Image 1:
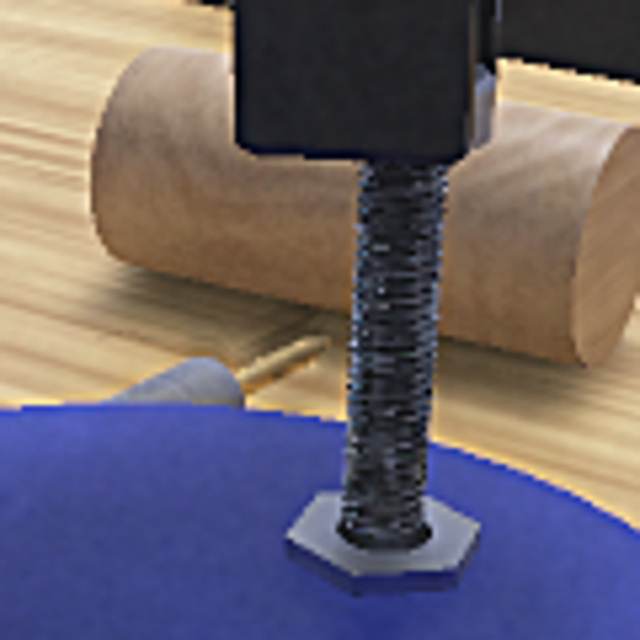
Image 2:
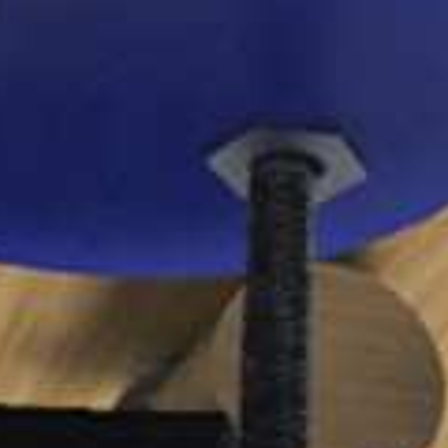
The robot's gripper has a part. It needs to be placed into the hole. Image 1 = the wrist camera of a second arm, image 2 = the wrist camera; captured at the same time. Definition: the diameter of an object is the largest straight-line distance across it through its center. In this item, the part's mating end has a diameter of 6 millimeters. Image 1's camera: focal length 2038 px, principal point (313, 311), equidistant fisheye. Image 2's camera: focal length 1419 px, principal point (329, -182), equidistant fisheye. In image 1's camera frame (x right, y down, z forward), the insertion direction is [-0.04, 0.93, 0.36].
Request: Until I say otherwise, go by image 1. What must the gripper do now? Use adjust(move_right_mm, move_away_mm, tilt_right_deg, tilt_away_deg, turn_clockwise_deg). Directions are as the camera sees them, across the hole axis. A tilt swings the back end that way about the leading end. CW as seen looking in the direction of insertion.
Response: adjust(0.2, 0.3, 0, 0, 0)
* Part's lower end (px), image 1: (382, 518)
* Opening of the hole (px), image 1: (384, 530)
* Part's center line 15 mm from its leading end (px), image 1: (394, 320)
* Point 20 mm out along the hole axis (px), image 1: (400, 264)
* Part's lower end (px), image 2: (282, 177)
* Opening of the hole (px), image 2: (287, 168)
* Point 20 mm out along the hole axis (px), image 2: (278, 383)
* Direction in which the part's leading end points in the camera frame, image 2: [0.02, -0.73, 0.69]
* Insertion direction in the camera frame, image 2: [0.02, -0.73, 0.69]
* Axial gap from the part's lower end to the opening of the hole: 1.1 mm
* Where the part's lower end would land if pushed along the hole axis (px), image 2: (283, 167)
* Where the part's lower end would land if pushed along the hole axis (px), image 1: (381, 532)
